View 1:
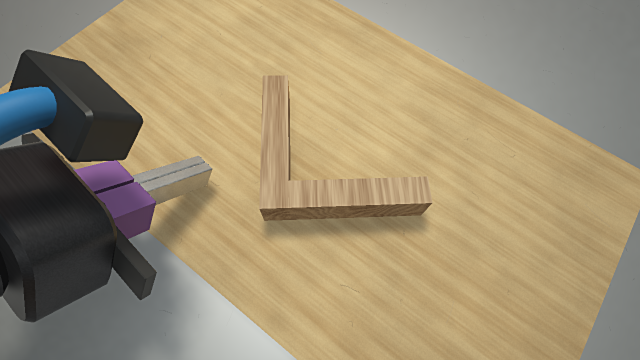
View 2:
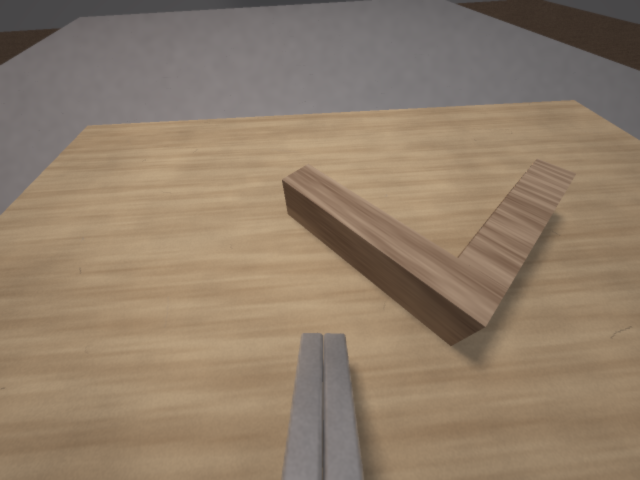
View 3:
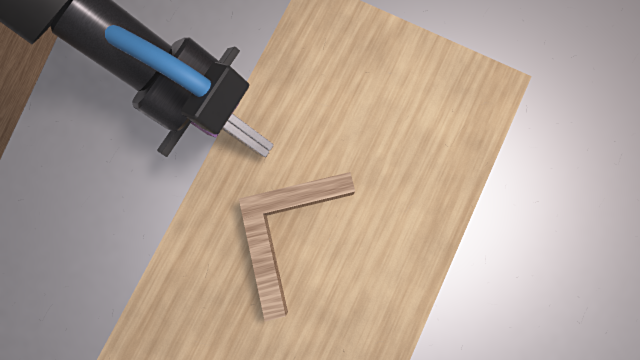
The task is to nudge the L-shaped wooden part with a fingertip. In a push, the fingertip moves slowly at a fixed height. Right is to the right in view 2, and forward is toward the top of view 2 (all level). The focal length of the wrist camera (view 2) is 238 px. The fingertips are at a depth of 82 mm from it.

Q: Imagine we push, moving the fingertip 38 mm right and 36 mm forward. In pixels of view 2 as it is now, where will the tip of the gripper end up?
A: [410, 259]

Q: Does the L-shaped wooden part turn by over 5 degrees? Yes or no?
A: No
